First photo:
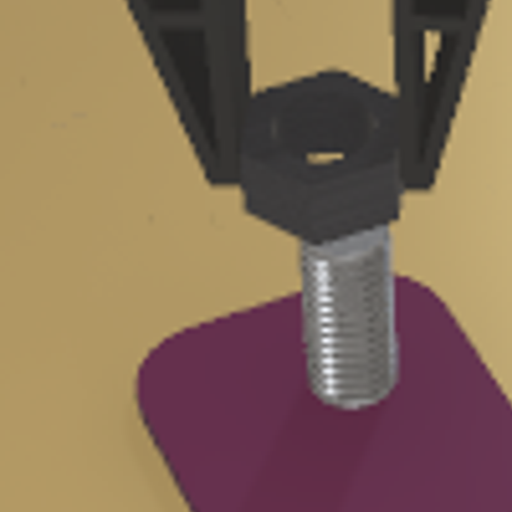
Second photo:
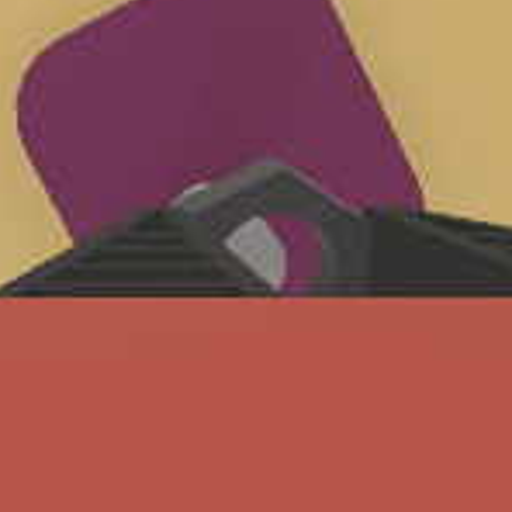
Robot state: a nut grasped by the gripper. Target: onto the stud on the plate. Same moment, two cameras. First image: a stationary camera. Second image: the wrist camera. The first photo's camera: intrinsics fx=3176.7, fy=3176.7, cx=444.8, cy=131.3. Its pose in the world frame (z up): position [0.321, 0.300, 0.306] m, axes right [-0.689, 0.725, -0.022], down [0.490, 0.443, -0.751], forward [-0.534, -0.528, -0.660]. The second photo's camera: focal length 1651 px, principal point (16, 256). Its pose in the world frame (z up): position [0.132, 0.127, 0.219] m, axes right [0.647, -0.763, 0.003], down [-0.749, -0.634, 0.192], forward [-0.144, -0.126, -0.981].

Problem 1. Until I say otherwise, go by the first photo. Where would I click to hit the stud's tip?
(343, 225)
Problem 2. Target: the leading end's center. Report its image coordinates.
(327, 187)
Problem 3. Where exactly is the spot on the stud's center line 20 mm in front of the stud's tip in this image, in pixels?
(336, 106)
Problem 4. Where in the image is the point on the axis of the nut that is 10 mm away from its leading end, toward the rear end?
(323, 127)
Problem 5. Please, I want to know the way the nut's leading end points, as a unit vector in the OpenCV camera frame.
[0.02, 0.75, 0.66]
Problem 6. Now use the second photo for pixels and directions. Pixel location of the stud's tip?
(236, 267)
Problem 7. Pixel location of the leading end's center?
(261, 254)
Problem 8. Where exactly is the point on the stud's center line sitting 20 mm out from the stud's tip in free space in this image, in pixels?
(262, 304)
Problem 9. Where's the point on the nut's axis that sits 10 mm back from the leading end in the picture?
(276, 272)
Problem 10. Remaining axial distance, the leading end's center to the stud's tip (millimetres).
10 mm
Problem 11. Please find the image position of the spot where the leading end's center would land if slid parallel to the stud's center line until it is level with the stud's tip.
(249, 239)
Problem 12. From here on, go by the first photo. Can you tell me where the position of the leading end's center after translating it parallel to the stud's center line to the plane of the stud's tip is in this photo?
(330, 243)
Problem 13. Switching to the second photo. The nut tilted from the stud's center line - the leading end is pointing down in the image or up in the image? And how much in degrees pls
0 degrees
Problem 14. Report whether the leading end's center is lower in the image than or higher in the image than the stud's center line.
Higher
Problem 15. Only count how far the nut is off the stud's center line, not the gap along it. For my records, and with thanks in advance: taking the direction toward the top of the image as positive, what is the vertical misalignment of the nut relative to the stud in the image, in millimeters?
+3 mm
